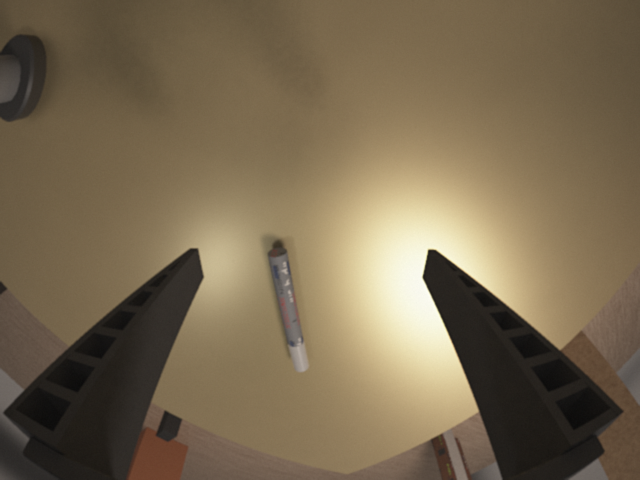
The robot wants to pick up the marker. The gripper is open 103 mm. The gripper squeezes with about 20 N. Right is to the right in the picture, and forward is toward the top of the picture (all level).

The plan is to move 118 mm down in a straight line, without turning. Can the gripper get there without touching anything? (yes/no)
no
